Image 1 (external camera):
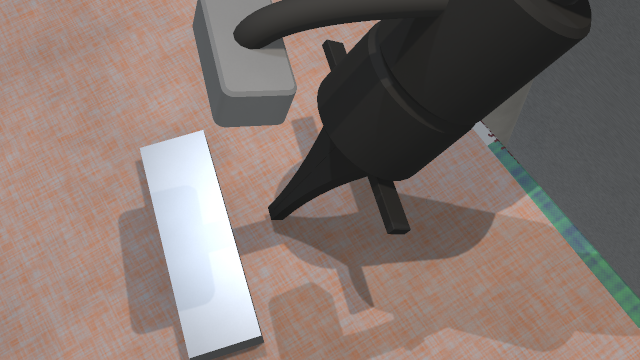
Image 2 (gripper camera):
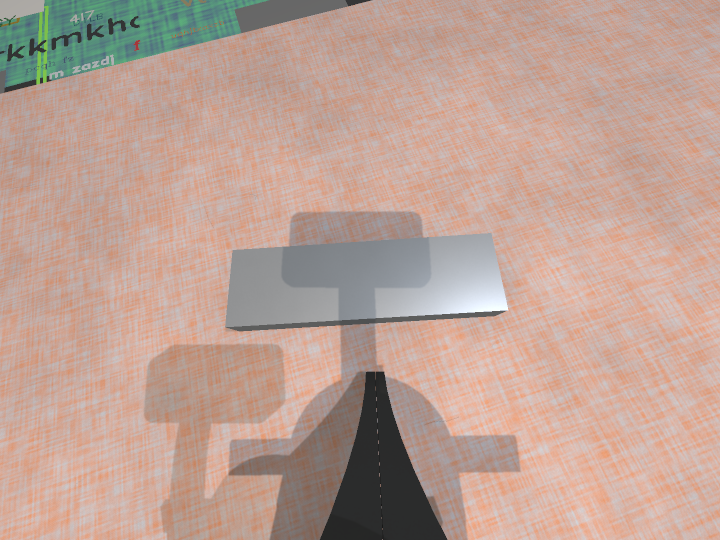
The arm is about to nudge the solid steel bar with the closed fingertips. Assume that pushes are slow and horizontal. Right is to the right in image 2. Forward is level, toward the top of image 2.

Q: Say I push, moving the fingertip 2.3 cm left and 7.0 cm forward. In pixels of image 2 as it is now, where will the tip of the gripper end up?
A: [333, 248]

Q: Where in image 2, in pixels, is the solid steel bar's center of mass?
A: [363, 283]

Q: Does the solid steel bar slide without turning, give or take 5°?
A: No.

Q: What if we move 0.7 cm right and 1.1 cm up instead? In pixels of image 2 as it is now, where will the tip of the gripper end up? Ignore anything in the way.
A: [389, 377]
